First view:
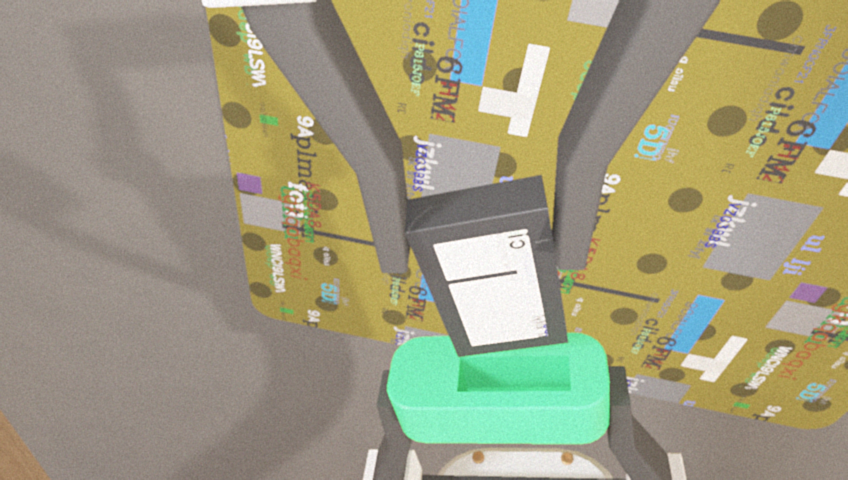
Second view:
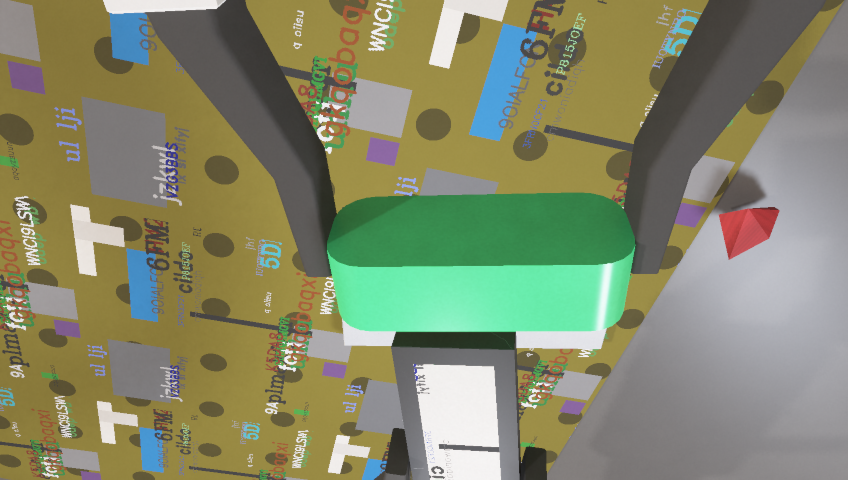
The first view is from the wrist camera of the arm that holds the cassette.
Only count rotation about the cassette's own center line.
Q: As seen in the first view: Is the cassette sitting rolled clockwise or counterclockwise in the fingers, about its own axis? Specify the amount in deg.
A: 3° counterclockwise

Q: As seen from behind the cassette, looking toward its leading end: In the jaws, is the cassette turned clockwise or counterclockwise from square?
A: Counterclockwise

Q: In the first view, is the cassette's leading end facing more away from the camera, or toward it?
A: Away

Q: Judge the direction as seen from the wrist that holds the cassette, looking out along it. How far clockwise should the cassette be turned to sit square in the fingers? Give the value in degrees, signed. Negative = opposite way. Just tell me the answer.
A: 3

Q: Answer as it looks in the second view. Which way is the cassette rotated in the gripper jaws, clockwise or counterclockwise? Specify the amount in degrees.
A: 3° clockwise
